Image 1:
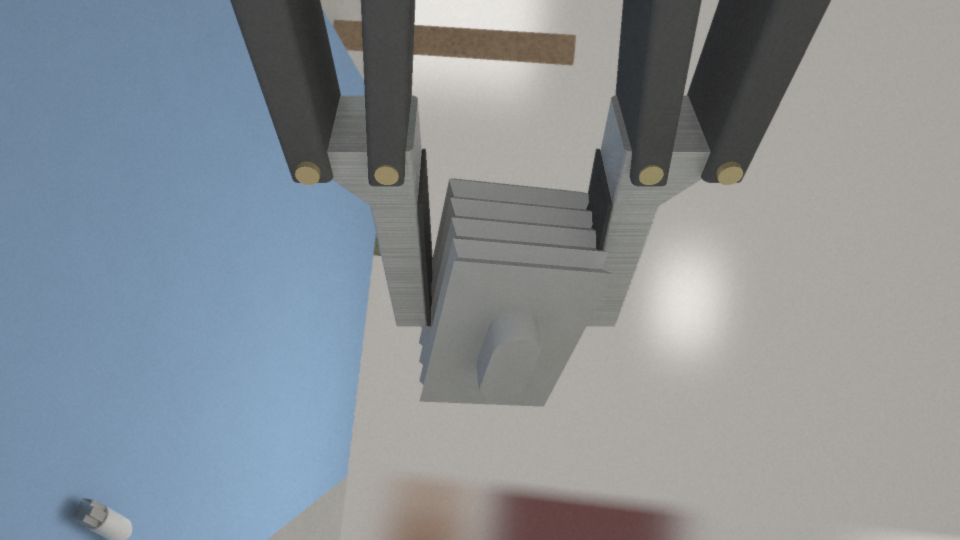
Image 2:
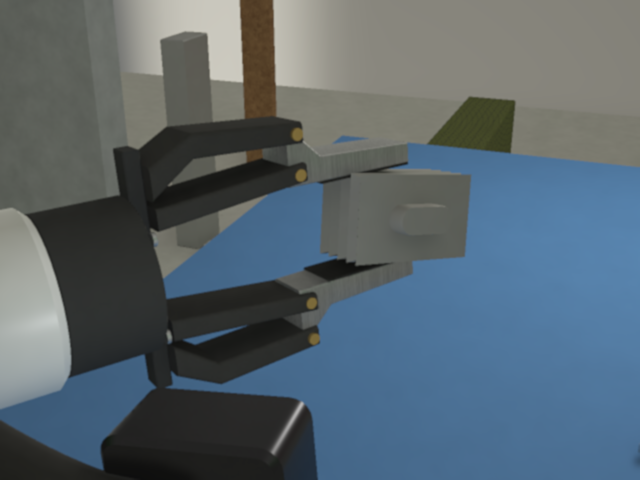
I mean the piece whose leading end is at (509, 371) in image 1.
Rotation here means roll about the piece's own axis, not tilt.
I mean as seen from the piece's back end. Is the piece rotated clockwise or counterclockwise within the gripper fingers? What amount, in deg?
counterclockwise, 11°
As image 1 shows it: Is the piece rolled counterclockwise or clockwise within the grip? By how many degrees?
clockwise, 11°
